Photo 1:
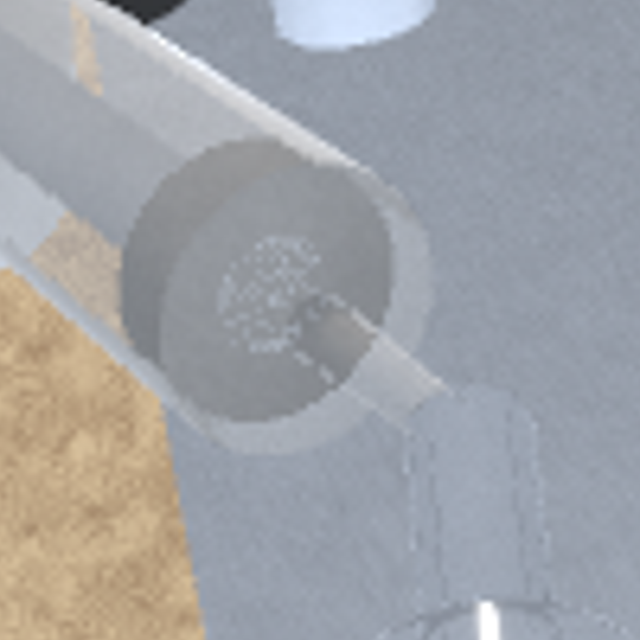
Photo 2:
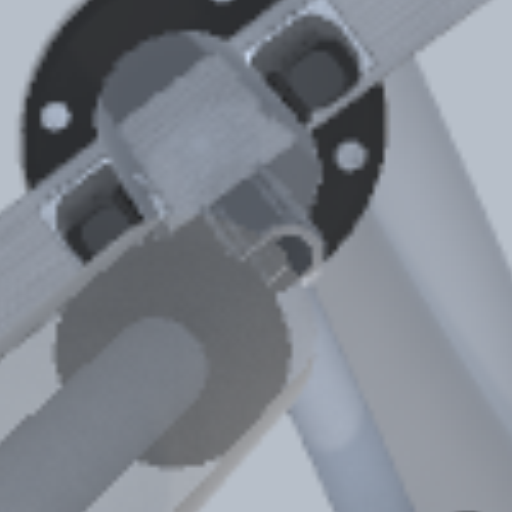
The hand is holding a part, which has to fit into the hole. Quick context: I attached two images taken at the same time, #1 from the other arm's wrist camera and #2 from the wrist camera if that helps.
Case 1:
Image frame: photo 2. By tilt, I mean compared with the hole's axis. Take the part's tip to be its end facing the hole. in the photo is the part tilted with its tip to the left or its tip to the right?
right
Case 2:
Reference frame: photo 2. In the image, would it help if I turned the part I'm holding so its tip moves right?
No
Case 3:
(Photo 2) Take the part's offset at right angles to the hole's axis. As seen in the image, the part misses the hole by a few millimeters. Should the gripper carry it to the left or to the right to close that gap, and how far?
To the right, 2.8 mm
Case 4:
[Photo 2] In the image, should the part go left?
No
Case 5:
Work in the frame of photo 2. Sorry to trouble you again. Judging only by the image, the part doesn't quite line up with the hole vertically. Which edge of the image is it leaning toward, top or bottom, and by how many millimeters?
Top, 1.2 mm
